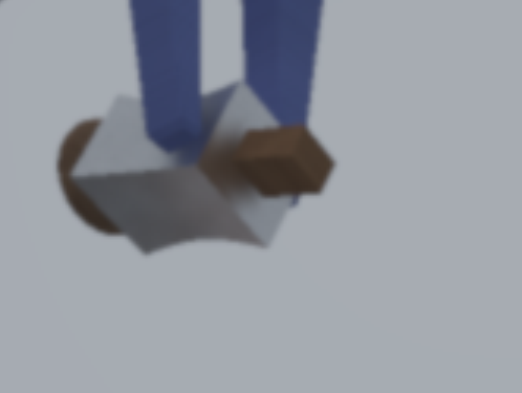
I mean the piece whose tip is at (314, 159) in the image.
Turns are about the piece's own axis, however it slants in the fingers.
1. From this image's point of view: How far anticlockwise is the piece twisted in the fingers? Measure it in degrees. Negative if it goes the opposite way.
-12
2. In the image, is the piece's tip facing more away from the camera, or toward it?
toward
